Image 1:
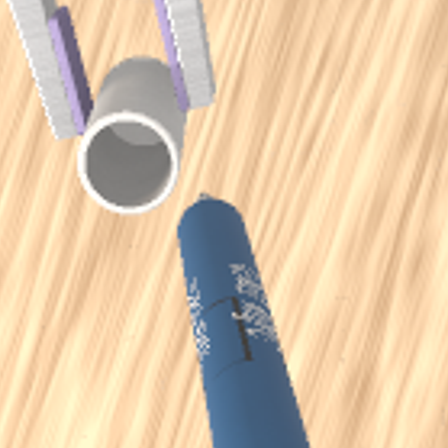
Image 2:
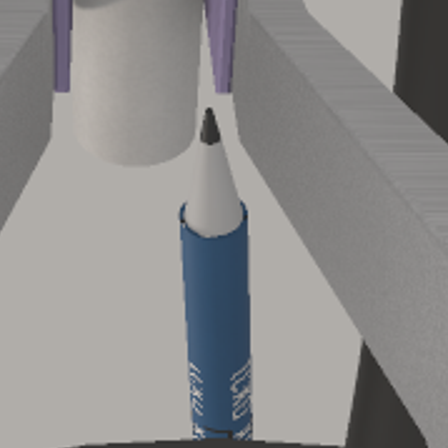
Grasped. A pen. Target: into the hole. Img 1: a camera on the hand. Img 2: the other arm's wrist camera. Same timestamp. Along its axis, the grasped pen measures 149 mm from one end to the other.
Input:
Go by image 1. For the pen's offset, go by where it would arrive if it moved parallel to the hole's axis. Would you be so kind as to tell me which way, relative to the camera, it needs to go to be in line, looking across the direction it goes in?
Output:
Toward the camera
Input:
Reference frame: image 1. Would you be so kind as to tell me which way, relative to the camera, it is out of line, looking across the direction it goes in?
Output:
Away from the camera
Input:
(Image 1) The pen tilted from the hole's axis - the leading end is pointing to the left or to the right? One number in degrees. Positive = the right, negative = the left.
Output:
-5
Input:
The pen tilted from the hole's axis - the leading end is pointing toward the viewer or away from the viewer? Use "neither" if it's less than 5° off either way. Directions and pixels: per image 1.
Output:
neither
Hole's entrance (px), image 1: [128, 164]
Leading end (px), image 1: [202, 194]
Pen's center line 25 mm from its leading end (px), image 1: [213, 239]
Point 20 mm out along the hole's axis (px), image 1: [120, 198]
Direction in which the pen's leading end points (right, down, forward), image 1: [-0.09, -0.49, 0.87]
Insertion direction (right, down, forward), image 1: [0.00, -0.49, 0.87]
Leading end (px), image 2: [209, 110]
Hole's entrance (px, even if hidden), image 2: [134, 127]
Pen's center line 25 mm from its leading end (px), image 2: [214, 232]
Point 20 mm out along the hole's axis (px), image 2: [131, 231]
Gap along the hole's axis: 2.4 mm
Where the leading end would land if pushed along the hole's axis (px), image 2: [210, 97]
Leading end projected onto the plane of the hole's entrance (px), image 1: [203, 190]
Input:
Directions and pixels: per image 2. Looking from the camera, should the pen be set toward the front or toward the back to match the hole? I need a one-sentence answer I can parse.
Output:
It should be set toward the front.
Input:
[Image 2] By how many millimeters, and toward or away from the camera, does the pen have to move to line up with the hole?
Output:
7.9 mm toward the camera.
